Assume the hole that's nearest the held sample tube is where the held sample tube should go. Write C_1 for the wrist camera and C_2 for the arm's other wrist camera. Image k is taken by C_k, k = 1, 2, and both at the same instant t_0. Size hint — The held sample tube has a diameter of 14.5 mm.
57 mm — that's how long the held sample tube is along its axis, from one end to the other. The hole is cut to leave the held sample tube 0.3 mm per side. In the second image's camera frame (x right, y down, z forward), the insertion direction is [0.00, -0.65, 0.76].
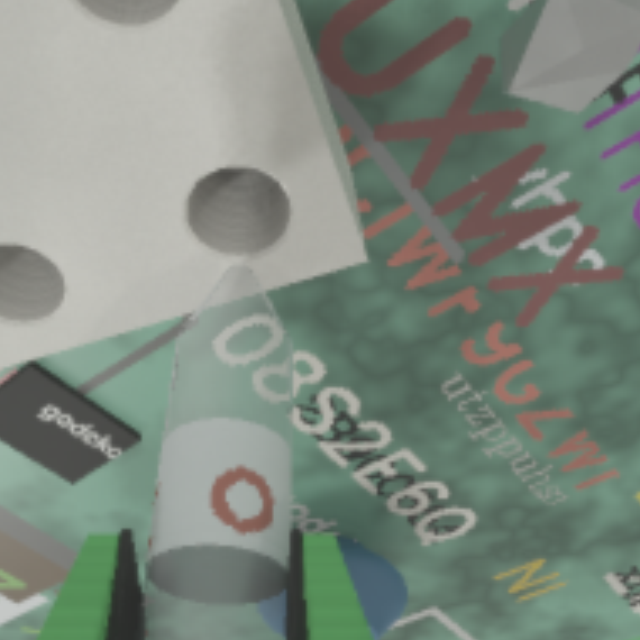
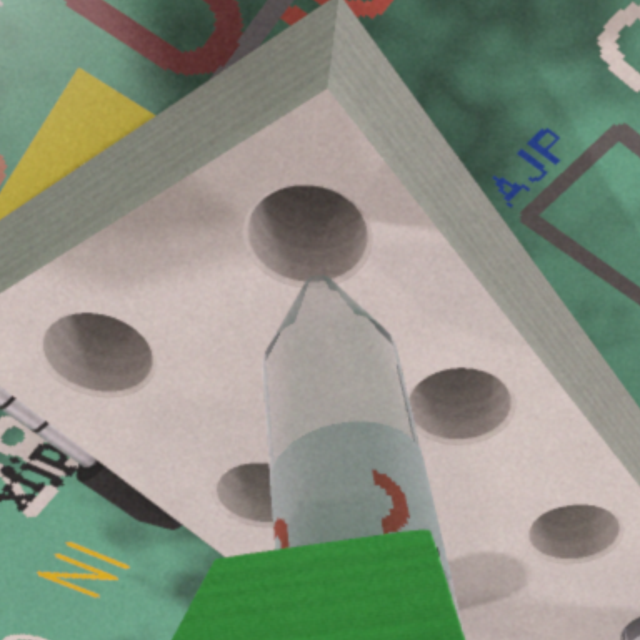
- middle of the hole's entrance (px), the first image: (238, 215)
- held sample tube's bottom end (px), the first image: (240, 273)
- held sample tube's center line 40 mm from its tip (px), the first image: (219, 553)
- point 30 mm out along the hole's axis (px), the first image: (235, 357)
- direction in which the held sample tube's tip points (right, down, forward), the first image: [0.05, -0.76, 0.65]
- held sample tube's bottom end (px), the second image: (318, 287)
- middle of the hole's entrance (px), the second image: (307, 238)
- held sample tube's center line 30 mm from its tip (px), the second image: (350, 488)
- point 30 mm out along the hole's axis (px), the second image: (286, 411)
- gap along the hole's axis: 10.8 mm
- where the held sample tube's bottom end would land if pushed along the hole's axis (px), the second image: (324, 232)
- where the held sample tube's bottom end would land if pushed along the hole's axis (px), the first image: (240, 228)

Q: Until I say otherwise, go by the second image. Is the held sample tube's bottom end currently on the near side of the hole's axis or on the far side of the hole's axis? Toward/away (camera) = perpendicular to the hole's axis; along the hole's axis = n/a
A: near side

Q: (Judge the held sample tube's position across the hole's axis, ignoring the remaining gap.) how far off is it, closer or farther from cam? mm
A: closer, 1.1 mm

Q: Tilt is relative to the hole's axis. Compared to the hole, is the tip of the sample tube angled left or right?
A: Left.

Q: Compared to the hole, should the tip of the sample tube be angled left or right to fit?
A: Right.
